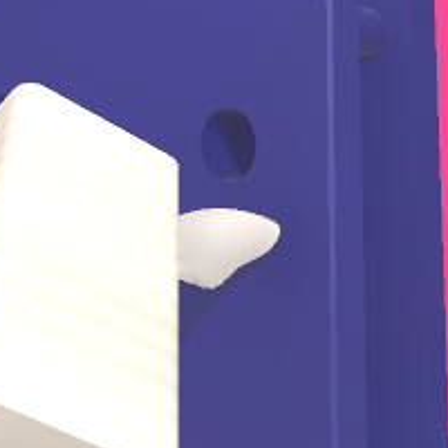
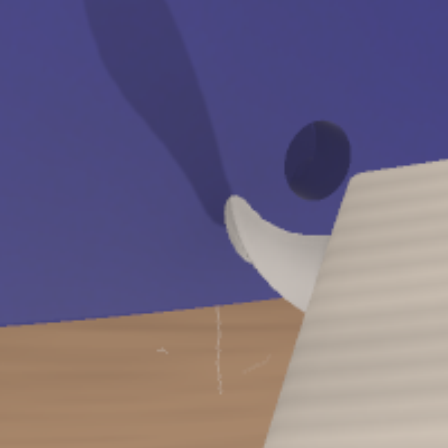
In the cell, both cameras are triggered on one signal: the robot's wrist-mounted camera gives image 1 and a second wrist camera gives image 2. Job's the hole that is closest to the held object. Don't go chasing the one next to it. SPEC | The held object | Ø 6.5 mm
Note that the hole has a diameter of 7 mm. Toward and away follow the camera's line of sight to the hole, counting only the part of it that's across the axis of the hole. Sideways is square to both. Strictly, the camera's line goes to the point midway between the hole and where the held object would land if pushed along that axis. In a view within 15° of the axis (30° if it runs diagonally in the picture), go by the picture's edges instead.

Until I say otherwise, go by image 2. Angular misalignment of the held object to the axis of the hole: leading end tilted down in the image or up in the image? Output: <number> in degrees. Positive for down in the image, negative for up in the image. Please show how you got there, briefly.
Leading end at (244, 230)
10 mm back along its center line: (319, 270)
If it were straight, that would be at (319, 270)
The difference has a component of 0.3 px up in the image
At about 13.52 px/mm, that's 0.3 / 13.52 = 0.0 mm
Its rear end leans asin(0.0 / 10) = 0° that way
Final answer: 0
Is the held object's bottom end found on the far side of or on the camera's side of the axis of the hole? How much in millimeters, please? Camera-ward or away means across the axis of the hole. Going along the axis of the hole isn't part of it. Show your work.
Image 2: leading end at (244, 230), hole at (318, 160)
Image 1: leading end at (254, 240), hole at (227, 143)
Let g be the gap along the axis, d the offset away from image 2's camera, and s the offset downward in image 2
s ≈ 7.8 mm
In image 2 it looks -3.4 mm out along the axis: 0.64 g + 0.77 d - 0.05 s = -3.4
In image 1 it looks -2.0 mm out along the axis: 0.63 g - 0.37 d - 0.68 s = -2.0
Solving: g = 2.0 mm, d = -5.6 mm
Final answer: Camera's side, 5.6 mm
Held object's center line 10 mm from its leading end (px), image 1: (181, 252)
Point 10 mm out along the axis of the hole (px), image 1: (158, 147)
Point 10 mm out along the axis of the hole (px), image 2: (394, 193)
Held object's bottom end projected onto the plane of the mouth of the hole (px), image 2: (230, 222)
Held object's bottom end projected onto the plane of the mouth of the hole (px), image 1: (267, 238)
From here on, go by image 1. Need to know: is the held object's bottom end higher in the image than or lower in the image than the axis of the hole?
Lower
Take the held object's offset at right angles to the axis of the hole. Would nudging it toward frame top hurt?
No
